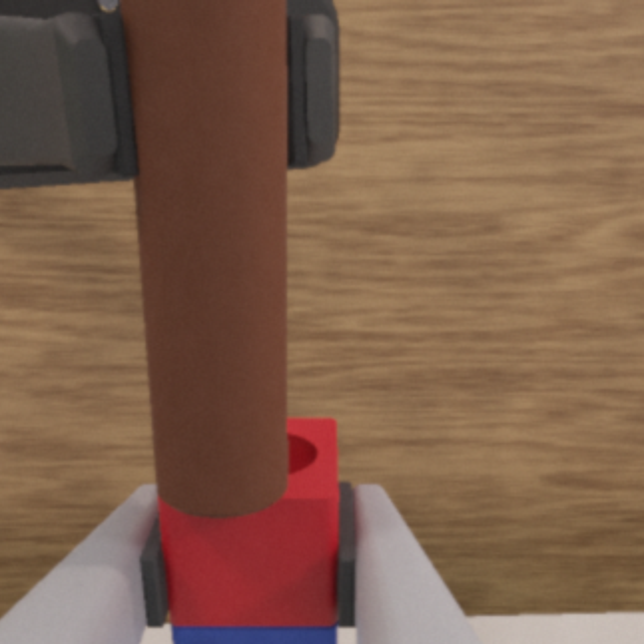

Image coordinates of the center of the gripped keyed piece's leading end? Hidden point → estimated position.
[222, 492]
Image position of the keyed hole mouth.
[255, 453]
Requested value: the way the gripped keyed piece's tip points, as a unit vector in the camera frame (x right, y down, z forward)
[-0.02, 0.91, 0.41]
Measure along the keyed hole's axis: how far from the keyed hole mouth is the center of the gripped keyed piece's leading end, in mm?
0.4 mm
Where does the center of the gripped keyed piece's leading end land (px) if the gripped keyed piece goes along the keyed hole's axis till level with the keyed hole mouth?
[223, 495]
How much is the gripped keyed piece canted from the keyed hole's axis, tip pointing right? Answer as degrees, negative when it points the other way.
-1
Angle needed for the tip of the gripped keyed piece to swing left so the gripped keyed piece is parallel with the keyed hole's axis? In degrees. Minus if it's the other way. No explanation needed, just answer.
-1
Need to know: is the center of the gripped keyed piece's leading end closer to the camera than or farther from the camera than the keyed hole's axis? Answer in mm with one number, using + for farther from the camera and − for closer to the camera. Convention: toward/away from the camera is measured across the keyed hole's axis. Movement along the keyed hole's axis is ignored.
-14.1
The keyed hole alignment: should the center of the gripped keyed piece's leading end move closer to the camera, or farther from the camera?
Farther
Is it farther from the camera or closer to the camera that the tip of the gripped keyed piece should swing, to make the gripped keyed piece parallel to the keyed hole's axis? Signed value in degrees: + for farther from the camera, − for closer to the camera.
1
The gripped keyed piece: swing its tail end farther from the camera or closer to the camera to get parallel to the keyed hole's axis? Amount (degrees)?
1 degree closer
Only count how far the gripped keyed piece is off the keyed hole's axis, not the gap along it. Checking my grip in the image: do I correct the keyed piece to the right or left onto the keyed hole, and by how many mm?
Right, 5.0 mm
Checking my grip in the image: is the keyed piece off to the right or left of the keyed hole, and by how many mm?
Left, 5.0 mm
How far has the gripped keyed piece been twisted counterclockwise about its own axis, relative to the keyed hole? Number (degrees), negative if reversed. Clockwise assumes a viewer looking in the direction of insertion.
-1
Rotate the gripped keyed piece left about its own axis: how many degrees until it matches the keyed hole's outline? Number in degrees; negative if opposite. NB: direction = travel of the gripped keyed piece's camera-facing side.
-1
